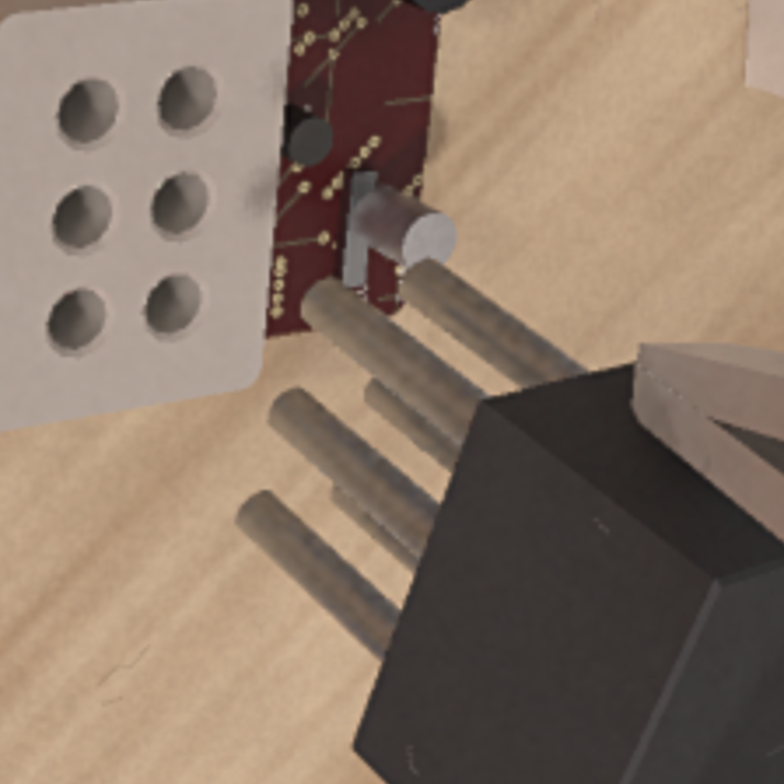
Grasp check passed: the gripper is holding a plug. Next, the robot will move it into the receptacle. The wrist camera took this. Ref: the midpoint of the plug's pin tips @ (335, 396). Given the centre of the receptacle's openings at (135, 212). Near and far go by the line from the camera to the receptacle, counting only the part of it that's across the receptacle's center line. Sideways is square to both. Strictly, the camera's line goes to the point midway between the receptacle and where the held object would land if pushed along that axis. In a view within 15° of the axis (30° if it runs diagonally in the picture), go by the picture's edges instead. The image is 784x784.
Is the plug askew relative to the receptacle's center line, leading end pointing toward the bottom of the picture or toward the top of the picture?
up
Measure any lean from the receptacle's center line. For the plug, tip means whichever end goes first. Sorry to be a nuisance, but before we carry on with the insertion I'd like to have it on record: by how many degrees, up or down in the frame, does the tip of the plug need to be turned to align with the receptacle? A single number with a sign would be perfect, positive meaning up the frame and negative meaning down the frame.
-4.9°
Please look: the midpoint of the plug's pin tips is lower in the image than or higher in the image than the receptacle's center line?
lower
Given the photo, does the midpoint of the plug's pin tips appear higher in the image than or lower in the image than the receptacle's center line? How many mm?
3 mm lower
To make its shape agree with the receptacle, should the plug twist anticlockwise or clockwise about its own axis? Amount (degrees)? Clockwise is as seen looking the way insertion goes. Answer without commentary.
3.1° anticlockwise
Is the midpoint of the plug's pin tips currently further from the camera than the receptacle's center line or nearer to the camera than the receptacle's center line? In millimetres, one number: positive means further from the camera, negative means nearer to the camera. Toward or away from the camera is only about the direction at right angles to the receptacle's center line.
3
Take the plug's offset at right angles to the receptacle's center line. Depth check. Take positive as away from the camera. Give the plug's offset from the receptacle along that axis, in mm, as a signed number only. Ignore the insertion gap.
+3
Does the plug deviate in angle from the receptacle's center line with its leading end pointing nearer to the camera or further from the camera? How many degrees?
13.7° nearer
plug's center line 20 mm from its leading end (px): (580, 599)
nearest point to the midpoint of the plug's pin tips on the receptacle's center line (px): (333, 339)
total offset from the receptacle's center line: 4 mm
